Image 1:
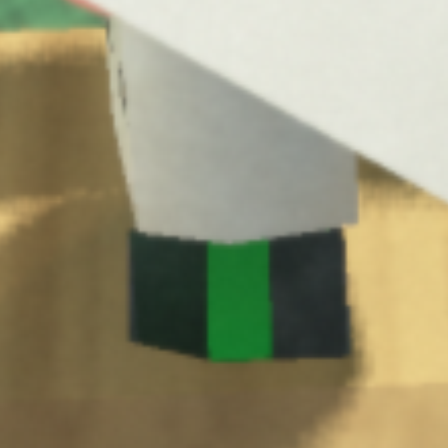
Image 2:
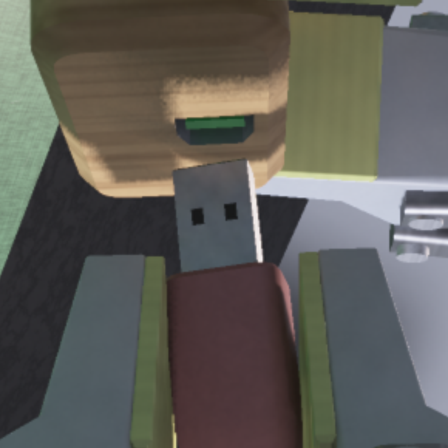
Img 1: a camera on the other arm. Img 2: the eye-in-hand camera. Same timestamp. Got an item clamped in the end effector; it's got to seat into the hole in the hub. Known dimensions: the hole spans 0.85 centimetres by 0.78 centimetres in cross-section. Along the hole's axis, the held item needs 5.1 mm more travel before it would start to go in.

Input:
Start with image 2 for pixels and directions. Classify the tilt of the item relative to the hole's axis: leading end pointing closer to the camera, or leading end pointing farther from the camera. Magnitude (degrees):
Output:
0.3 degrees farther

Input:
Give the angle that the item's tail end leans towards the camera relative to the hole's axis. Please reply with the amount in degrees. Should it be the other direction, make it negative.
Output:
0.3

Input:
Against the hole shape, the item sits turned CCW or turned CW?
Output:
CCW
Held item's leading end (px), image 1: (231, 166)
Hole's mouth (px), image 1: (237, 280)
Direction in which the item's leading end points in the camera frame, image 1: [0.01, 0.69, 0.72]
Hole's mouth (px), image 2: (215, 130)
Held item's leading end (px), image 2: (215, 174)
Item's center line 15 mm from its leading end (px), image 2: (229, 308)
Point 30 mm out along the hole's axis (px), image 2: (227, 402)
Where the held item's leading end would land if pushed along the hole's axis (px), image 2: (213, 130)
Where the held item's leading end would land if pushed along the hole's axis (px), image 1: (237, 276)
